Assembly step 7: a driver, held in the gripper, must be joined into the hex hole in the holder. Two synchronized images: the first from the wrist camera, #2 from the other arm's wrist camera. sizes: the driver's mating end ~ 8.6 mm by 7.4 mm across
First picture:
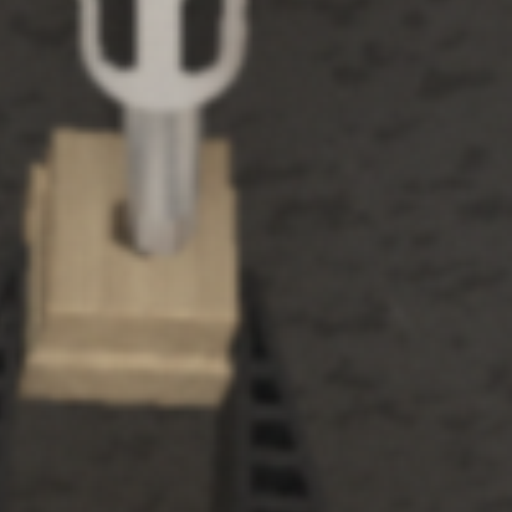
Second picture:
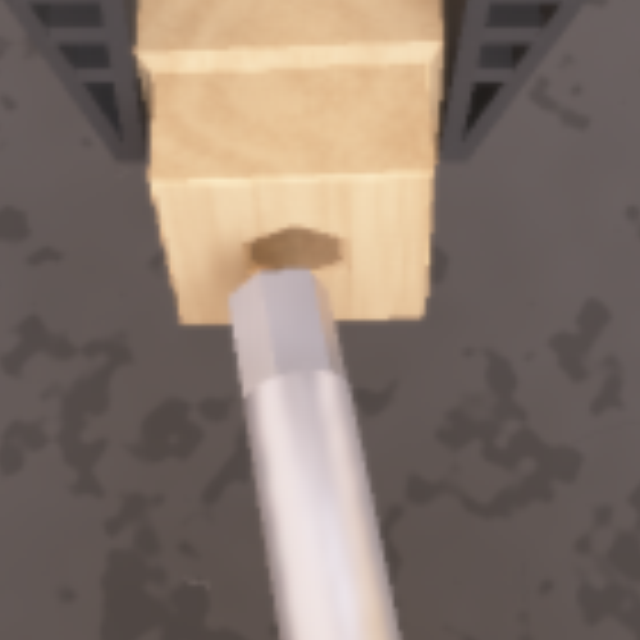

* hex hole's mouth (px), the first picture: (142, 220)
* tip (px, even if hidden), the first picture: (162, 227)
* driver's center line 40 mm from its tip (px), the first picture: (163, 46)
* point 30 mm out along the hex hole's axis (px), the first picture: (180, 92)
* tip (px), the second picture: (277, 288)
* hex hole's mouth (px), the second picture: (297, 257)
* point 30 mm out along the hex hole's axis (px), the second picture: (303, 598)
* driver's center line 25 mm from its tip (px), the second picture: (329, 578)
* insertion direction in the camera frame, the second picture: [-0.01, -0.83, 0.55]
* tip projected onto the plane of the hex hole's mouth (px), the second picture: (277, 237)
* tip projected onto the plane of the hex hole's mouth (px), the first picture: (156, 246)
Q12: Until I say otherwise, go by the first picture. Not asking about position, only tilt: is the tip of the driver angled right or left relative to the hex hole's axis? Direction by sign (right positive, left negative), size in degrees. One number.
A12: 7.9
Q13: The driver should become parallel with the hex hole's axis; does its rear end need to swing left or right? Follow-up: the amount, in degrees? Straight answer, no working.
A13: right, 7.9 degrees
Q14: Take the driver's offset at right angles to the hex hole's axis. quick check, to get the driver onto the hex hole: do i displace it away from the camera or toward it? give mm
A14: away from the camera, 2.9 mm
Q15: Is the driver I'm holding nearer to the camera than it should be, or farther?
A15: It's nearer than it should be.
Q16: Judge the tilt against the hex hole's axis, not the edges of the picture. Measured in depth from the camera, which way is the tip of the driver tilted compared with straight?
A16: Away from the camera
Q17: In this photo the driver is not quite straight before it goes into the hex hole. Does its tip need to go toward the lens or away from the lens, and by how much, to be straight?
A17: Toward the lens, 2.8°
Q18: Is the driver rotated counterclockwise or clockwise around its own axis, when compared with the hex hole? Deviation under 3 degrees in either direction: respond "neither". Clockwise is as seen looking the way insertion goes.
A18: counterclockwise
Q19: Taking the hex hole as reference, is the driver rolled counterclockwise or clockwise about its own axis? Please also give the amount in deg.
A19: counterclockwise, 18.5 degrees
